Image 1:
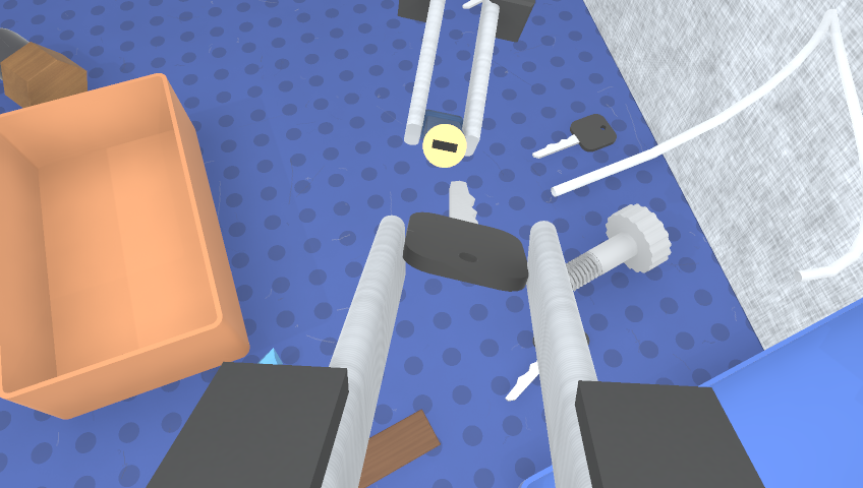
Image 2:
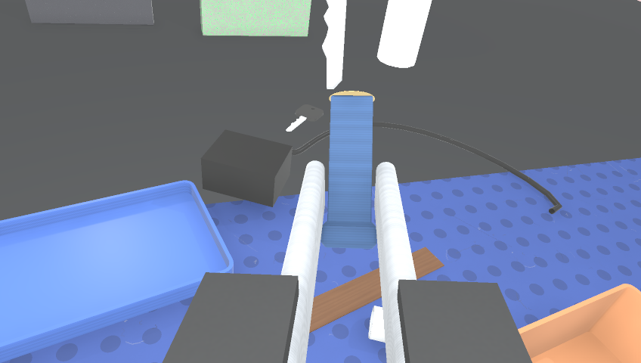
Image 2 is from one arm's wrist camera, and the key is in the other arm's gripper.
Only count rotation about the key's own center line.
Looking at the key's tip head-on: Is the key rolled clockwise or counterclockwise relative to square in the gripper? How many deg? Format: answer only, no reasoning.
counterclockwise, 13.1 deg

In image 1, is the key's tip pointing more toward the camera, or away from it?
away

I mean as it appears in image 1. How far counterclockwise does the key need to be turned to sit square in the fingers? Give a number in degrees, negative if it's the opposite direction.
+13.1

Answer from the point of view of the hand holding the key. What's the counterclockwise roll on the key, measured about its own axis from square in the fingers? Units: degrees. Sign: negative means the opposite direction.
-13.1

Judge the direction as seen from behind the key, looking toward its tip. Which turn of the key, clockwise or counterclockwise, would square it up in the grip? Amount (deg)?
counterclockwise, 13.1 deg
